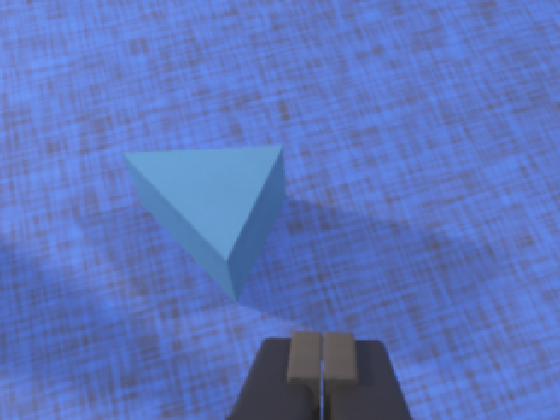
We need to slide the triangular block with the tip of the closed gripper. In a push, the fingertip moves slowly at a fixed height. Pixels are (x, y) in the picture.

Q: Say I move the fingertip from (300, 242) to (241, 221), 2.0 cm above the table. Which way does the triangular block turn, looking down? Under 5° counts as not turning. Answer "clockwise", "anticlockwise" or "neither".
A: neither
